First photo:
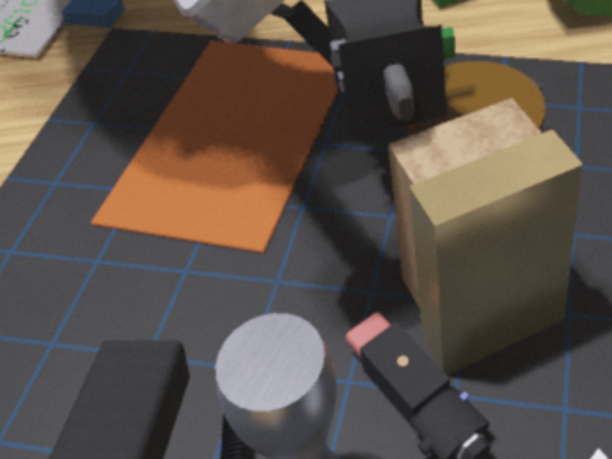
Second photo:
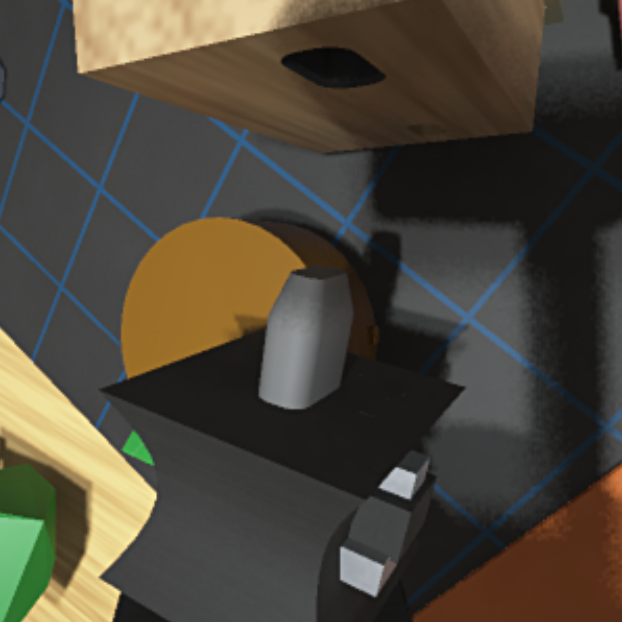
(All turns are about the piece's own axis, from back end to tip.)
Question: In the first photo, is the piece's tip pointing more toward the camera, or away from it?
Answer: Toward

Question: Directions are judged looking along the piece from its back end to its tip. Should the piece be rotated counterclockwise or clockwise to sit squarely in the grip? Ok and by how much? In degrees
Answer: Clockwise, 32°

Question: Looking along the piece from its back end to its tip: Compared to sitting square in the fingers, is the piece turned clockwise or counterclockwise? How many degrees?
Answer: Counterclockwise, 32°

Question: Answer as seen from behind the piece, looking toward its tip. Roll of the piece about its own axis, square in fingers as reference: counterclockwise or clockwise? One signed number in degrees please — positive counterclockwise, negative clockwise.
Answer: +32
